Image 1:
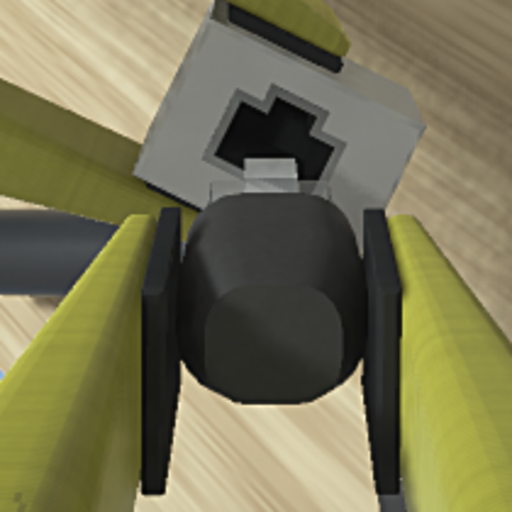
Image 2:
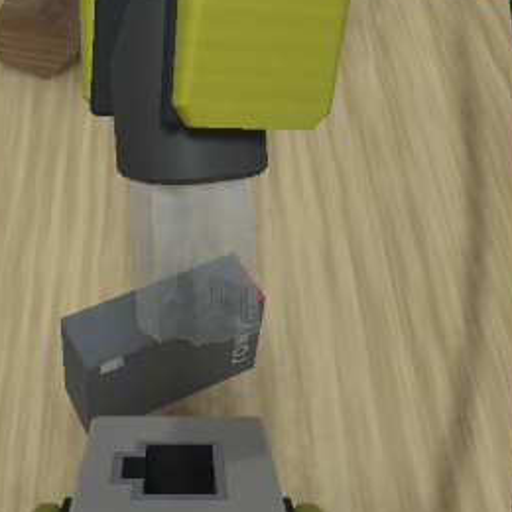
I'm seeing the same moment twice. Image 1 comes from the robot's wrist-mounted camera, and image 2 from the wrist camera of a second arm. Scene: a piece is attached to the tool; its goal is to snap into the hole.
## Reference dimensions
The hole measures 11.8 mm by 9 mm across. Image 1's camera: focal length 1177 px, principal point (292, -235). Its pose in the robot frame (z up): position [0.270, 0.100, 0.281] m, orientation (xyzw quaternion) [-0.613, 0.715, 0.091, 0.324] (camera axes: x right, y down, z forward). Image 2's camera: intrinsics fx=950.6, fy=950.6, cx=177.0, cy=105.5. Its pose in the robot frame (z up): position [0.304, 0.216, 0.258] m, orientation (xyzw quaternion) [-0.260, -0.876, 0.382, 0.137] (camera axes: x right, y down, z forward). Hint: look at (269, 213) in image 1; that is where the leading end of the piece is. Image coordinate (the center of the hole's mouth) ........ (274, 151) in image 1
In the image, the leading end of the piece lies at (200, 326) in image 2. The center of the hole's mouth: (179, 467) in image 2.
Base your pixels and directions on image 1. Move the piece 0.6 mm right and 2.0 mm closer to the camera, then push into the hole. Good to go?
No. Tilt the piece's back end 3.5° farther from the camera, pivoting on its tip. Twist it 26.2° clockwise, as seen from its back end. Then make that move, and guide it straight in.
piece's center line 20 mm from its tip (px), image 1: (271, 285)
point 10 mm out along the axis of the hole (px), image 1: (274, 181)
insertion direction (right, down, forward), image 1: [-0.02, 0.02, 1.00]
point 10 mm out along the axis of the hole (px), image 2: (179, 366)
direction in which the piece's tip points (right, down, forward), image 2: [0.06, 1.00, 0.06]
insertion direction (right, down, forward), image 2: [0.00, 1.00, 0.04]
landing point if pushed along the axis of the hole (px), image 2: (200, 466)
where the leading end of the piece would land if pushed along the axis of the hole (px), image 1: (269, 169)
